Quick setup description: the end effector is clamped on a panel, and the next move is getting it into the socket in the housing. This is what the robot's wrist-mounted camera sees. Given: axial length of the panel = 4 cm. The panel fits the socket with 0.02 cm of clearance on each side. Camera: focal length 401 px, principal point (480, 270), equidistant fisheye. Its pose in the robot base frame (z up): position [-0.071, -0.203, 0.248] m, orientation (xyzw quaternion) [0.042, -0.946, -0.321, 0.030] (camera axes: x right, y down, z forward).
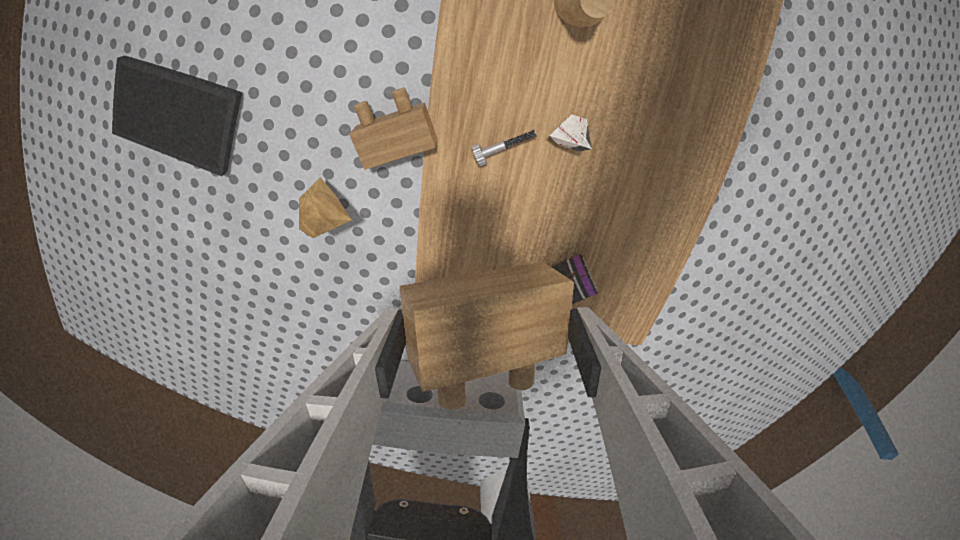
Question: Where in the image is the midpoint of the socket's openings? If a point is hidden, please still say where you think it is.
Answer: (455, 397)
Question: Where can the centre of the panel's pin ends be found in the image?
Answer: (487, 392)
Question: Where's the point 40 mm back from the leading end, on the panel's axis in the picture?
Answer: (487, 283)
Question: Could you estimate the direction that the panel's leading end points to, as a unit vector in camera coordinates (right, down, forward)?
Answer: [0.01, 0.93, 0.38]
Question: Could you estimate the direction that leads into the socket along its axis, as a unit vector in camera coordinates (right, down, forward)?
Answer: [-0.08, 0.92, 0.38]
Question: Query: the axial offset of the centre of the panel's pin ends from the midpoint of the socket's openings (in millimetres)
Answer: 5.2 mm
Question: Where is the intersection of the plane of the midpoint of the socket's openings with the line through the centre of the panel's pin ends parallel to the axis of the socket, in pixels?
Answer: (486, 404)
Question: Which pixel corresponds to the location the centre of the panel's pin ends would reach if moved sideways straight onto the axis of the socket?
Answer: (456, 386)
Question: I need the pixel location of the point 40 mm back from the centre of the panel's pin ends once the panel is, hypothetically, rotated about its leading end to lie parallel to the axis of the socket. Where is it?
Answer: (500, 284)
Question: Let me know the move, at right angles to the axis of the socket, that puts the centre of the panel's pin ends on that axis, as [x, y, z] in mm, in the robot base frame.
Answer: [10.4, 0.8, -2.7]
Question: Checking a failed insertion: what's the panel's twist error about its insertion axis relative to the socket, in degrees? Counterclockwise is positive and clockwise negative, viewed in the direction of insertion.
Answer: 23.0°
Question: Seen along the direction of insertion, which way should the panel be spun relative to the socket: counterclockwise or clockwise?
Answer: It should be spun clockwise.
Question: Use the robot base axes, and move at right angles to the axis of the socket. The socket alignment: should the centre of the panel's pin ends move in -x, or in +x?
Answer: +x
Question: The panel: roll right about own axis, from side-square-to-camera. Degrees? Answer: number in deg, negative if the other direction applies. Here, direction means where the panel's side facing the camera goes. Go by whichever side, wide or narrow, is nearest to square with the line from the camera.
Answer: 23.1
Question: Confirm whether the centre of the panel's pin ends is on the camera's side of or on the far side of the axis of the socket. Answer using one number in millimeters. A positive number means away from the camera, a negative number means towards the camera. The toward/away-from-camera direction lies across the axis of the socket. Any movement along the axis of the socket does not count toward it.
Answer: -1.8
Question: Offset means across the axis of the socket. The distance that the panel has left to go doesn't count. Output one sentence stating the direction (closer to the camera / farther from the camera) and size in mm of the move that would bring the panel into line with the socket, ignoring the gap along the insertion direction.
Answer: Move it 1.8 mm farther from the camera.
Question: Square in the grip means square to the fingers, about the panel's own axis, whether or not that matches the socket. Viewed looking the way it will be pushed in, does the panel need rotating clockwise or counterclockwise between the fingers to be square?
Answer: clockwise
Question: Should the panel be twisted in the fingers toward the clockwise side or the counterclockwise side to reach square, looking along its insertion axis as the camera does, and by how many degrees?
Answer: the clockwise side, 23.0 degrees
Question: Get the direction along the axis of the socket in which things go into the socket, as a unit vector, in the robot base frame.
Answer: [0.00, 0.96, 0.26]
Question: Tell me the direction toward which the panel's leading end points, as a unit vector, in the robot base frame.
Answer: [-0.10, 0.96, 0.27]
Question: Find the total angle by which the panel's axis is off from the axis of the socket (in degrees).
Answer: 5.5 degrees
